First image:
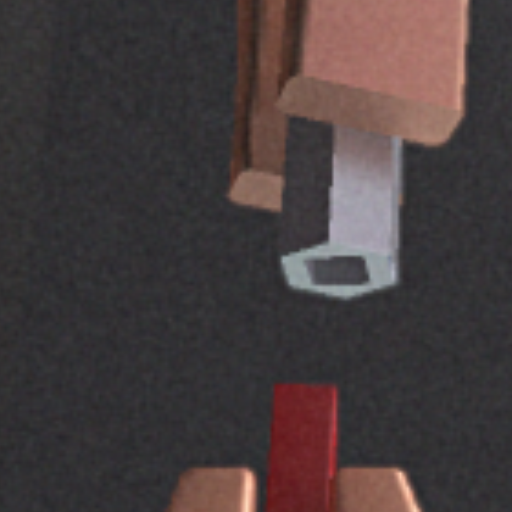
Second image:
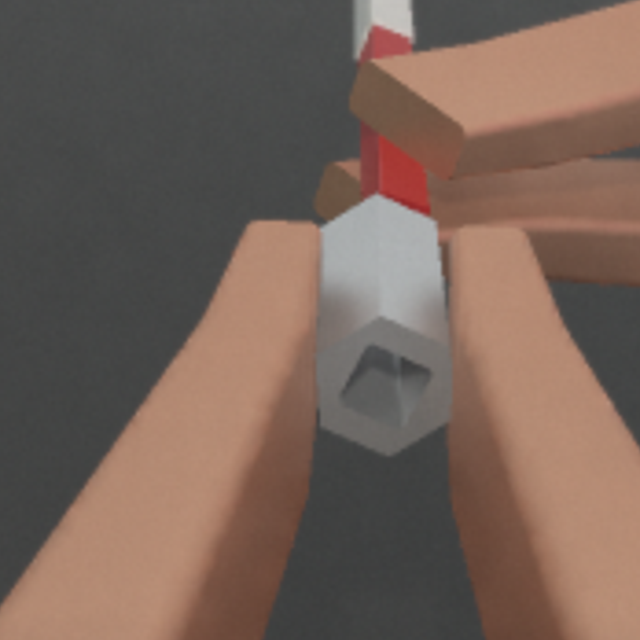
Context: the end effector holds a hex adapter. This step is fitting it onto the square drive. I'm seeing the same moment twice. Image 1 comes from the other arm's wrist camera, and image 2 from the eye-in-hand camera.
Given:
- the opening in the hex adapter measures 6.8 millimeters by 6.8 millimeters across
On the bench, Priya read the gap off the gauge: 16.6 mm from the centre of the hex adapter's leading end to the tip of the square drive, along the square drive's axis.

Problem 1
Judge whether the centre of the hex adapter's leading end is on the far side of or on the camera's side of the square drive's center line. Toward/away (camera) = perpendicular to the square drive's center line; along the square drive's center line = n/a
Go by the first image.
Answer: Far side
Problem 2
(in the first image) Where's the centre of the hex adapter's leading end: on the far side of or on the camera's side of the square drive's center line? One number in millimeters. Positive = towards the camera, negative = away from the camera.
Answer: -3.1
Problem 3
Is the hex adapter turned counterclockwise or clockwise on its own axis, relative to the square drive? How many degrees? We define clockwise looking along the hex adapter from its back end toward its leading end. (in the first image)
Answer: 5 degrees clockwise
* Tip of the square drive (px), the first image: (306, 397)
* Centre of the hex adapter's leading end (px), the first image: (337, 271)
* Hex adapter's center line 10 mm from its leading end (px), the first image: (341, 192)
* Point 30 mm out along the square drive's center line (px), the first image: (320, 151)
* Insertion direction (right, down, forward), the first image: [-0.06, 0.88, -0.48]
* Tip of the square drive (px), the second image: (396, 223)
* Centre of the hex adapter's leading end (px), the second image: (379, 254)
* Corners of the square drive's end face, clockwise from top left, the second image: (380, 191), (431, 209), (411, 256), (360, 238)
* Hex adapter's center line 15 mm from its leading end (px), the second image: (382, 316)
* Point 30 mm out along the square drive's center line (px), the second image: (403, 340)
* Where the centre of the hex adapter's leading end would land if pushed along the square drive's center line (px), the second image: (377, 196)
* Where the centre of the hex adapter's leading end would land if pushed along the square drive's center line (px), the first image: (330, 410)
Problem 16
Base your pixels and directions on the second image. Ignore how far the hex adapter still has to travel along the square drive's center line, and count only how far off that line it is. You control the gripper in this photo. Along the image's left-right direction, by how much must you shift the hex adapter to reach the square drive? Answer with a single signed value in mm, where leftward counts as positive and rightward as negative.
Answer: -2.0 mm
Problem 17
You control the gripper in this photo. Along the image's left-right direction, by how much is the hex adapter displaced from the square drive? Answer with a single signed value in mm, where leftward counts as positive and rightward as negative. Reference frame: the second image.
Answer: +2.0 mm
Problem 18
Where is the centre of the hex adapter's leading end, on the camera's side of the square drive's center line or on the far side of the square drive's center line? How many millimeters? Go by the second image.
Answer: 3.6 mm to the camera's side
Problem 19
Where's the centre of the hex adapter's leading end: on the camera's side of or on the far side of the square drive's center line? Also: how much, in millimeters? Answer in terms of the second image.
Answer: 3.6 mm to the camera's side
